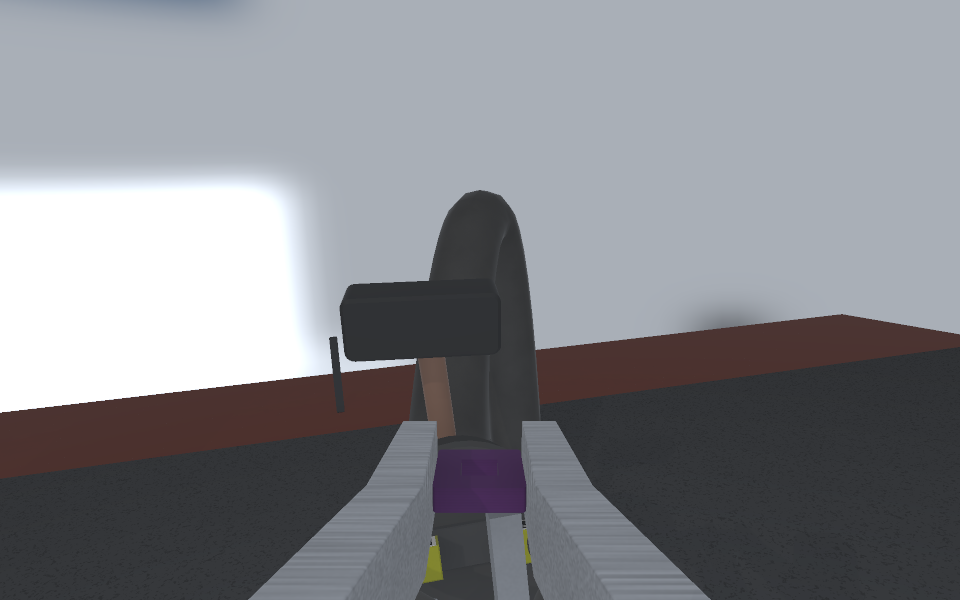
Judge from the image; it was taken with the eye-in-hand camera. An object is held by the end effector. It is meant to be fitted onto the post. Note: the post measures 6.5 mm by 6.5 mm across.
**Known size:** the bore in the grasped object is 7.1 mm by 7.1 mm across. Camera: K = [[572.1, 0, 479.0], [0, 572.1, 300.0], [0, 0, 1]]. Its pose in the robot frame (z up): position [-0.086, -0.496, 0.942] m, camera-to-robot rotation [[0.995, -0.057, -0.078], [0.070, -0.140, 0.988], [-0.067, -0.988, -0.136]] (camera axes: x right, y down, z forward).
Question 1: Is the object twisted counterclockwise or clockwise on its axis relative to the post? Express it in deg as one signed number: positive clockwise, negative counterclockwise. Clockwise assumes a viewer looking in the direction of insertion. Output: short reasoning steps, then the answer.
Across its leading end, its midline runs from [435, 491] to [523, 491]
Matched to the post, that would run from [435, 494] to [522, 488]
So it's rolled about 9° clockwise
Answer: 9
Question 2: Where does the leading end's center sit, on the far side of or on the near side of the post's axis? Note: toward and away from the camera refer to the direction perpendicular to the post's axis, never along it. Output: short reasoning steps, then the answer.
Leading end at [479, 491], post at [502, 508]
Gap along the axis ≈ 7.5 mm
Pushed straight on, it lands at [483, 527]
Its miss has a component of 16.6 px to the near side
Scale that way ≈ 2.6 px/mm
Offset = 16.6 / 2.6 = 6.4 mm
Answer: near side
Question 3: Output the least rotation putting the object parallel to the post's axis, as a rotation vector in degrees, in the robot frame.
[0, -6, 0]
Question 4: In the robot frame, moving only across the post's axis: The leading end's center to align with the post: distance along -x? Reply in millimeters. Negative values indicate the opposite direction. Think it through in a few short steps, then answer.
Move right ≈ 4.2 mm, along [0.99, 0.10, 0.04]
Move to the far side ≈ 6.4 mm, along [-0.10, 0.99, 0.01]
x: 4.2 × 0.99 + 6.4 × -0.1 = 3.5 mm
Answer: -3.5
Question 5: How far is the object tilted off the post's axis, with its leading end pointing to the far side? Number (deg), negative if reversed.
0
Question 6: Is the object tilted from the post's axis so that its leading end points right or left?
left
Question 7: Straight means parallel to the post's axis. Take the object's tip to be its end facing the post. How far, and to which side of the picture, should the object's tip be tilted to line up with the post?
6° to the right
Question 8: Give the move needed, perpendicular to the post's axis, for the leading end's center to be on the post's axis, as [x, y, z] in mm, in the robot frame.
[3.5, 6.8, 0.2]
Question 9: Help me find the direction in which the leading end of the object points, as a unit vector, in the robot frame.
[-0.07, 0.01, -1.00]
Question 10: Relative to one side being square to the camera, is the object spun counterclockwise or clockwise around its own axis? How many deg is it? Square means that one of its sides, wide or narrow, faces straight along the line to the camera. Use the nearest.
0 degrees
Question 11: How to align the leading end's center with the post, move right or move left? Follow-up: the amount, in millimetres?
right, 4.2 mm
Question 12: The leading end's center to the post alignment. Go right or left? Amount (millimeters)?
right, 4.2 mm
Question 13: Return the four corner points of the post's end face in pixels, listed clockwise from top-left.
[484, 503], [514, 498], [521, 513], [489, 519]
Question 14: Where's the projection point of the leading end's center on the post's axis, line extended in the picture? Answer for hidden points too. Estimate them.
[498, 474]
